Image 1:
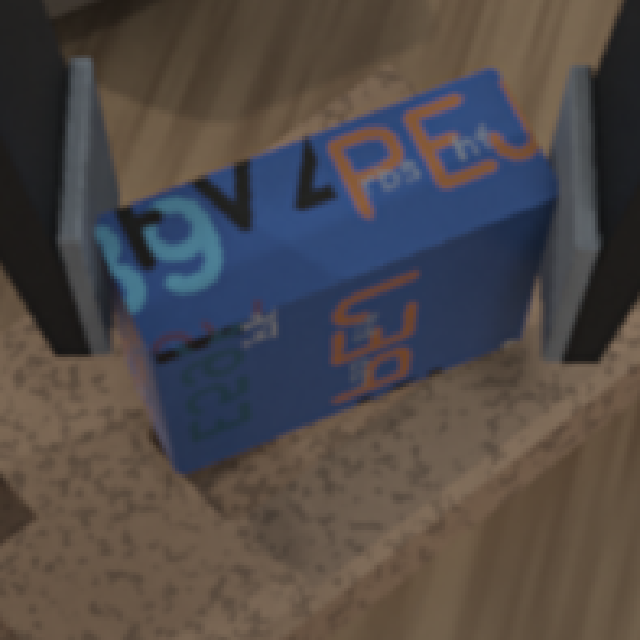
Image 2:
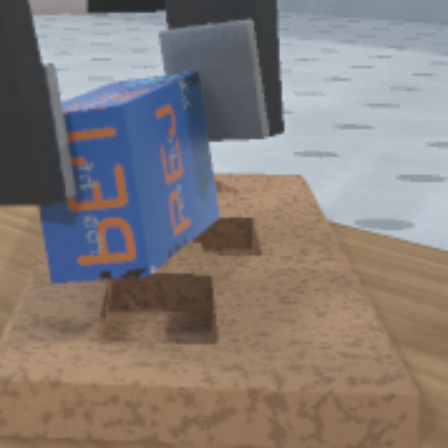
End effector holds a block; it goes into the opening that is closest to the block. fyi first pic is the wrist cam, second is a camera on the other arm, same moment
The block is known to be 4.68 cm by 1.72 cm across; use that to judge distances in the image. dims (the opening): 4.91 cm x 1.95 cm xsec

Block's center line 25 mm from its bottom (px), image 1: [327, 222]
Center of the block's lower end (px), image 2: [141, 247]
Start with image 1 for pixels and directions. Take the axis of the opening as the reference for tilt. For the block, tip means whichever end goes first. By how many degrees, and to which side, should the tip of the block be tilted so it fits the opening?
5° to the right
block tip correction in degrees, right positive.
5
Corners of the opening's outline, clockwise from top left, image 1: [140, 432], [424, 226], [521, 309], [231, 526]
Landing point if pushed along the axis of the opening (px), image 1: [332, 396]
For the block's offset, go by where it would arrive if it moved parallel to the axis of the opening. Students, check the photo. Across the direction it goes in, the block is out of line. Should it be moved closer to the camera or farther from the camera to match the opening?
Farther
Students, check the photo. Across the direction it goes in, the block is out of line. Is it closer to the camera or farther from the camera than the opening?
Closer
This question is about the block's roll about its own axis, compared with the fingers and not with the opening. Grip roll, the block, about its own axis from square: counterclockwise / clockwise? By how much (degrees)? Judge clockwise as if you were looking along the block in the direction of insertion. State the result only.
Counterclockwise, 25°
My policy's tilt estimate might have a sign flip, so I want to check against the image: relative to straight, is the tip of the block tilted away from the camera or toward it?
The tip is tilted away from the camera.
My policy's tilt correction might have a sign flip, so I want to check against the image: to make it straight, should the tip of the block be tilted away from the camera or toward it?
The tip should be tilted toward the camera.
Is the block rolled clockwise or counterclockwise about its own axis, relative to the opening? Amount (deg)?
Clockwise, 16°
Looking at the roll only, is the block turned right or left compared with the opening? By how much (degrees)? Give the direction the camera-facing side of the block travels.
Left, 16°
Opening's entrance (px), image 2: [158, 304]
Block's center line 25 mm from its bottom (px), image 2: [119, 107]
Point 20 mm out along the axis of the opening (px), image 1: [317, 261]
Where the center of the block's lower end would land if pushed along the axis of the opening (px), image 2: [140, 300]
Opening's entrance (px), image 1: [331, 370]
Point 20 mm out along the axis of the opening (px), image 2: [160, 191]
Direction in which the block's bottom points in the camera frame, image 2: [0.17, 0.98, 0.13]
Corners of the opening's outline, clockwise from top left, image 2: [109, 271], [211, 274], [218, 345], [95, 340]
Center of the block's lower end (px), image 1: [325, 349]
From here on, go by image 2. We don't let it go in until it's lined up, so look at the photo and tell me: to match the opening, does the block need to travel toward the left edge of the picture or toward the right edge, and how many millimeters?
Toward the right edge, 3.2 mm
